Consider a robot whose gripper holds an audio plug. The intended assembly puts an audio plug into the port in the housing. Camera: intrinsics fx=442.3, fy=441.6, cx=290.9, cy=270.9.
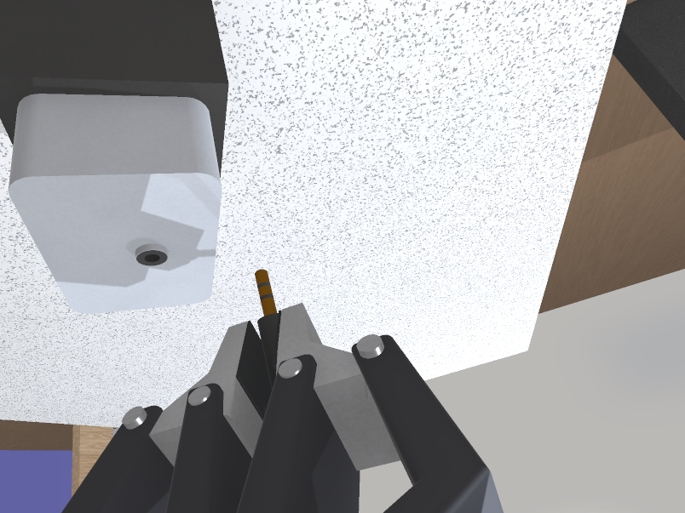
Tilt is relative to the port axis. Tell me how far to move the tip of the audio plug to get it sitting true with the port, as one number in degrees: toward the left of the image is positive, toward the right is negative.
-2°
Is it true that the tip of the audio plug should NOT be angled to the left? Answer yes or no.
yes
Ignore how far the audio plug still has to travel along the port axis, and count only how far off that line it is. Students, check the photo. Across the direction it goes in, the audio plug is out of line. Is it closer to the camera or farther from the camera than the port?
Farther
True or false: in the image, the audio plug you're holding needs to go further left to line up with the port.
True
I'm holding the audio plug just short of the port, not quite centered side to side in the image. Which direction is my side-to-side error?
Rightward.
